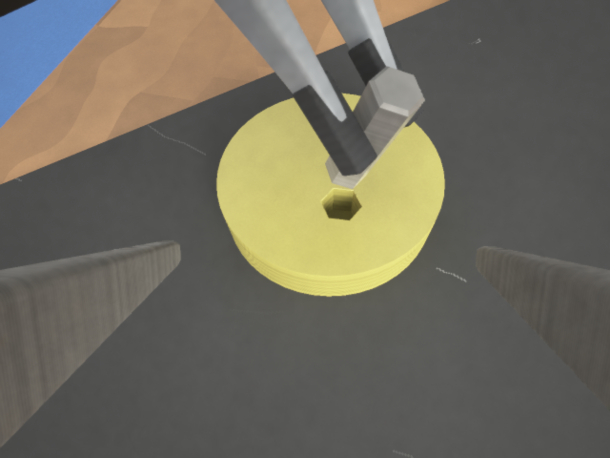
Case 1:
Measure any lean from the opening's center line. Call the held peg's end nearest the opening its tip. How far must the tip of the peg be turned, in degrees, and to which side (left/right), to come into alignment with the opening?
15 degrees, right
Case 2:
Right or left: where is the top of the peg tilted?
right
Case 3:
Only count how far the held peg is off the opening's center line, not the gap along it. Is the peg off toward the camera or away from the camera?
away from the camera
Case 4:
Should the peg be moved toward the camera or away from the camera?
toward the camera
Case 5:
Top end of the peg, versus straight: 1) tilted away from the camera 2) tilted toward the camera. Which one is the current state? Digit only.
2
